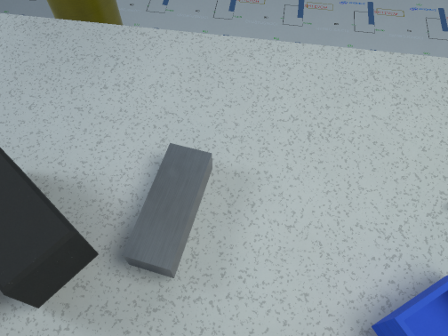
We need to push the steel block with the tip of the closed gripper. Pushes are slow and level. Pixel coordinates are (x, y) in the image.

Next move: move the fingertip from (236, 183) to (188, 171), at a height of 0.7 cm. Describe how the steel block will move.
It slides, and turns counterclockwise by about 25° (seen from above).

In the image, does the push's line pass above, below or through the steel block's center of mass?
Above it

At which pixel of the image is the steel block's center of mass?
(171, 207)

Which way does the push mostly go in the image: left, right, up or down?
left
